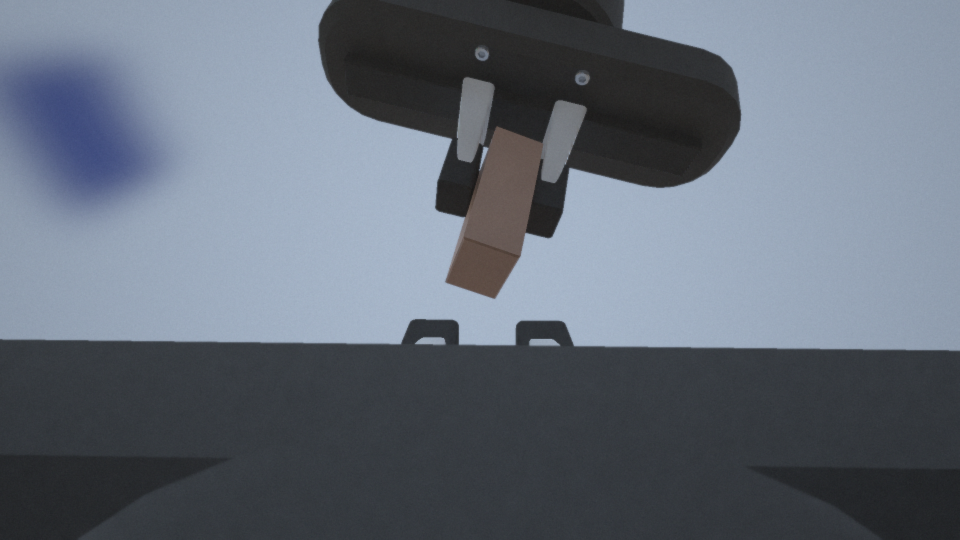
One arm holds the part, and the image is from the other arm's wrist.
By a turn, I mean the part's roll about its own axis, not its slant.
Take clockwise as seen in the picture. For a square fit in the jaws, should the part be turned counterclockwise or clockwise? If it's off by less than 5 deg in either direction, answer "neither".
Counterclockwise
